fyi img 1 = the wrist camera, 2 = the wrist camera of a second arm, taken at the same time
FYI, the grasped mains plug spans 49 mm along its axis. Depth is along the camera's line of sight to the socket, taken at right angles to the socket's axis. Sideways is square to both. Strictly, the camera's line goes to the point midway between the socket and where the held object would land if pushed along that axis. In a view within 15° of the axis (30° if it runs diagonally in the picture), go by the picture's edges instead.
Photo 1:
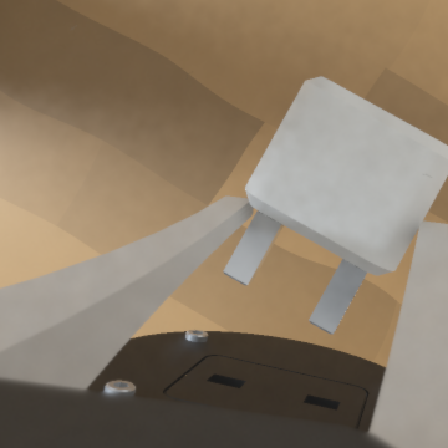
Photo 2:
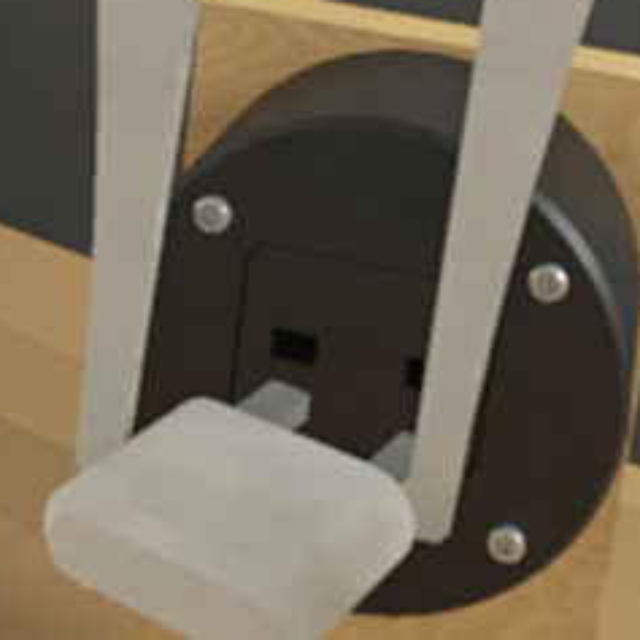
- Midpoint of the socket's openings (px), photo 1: (274, 391)
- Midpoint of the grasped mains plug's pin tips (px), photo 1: (278, 302)
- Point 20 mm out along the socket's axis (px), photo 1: (293, 303)
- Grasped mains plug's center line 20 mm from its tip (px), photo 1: (322, 224)
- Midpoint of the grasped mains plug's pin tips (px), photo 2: (355, 424)
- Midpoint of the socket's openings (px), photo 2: (361, 361)
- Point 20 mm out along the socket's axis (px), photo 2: (333, 421)
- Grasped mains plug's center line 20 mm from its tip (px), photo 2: (283, 482)
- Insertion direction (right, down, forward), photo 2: [0.21, -0.17, 0.96]
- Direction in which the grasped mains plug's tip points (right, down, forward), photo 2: [0.48, -0.13, 0.87]
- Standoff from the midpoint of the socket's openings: 19.5 mm
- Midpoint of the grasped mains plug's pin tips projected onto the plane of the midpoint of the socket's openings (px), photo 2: (381, 365)
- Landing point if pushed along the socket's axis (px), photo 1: (260, 388)
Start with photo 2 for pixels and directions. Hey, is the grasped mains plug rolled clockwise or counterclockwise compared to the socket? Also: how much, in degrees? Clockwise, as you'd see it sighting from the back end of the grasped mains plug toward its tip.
0.0 deg
